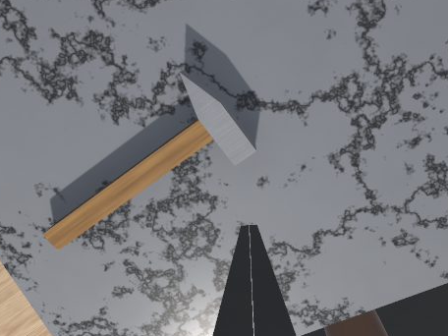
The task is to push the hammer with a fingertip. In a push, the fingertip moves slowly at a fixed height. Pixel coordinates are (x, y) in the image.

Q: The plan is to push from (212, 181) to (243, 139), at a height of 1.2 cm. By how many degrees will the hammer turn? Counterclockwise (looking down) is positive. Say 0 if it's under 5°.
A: 27
